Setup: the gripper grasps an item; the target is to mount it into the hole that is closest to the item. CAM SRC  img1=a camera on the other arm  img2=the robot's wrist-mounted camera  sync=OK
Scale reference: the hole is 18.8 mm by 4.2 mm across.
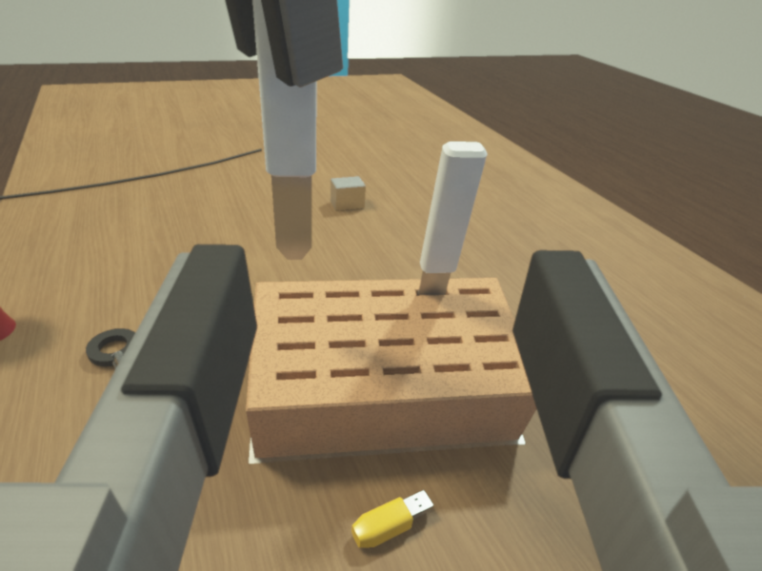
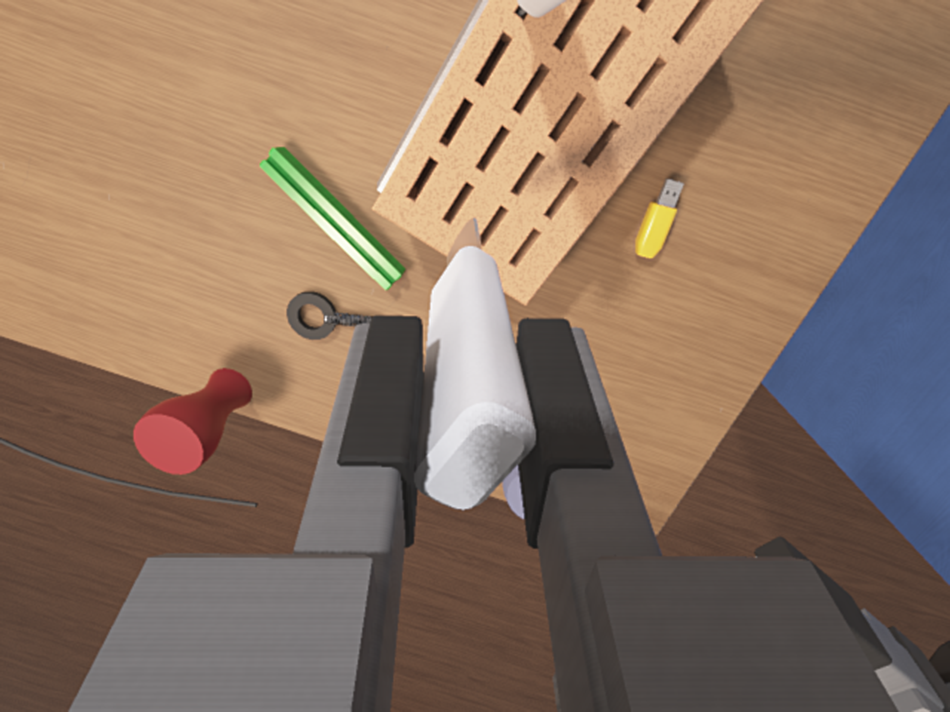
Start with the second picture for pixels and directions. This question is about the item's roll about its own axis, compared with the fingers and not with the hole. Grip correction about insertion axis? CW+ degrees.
-32°

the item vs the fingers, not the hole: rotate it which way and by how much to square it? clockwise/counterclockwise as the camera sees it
counterclockwise, 32°
